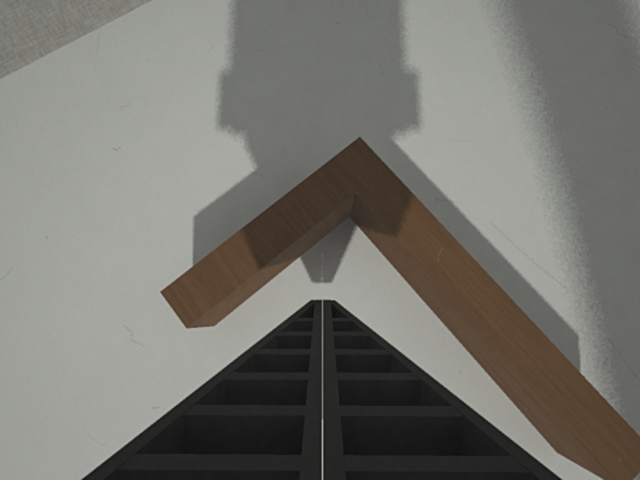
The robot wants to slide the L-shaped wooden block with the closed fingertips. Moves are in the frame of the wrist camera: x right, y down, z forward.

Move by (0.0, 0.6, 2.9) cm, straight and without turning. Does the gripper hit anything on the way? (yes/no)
yes
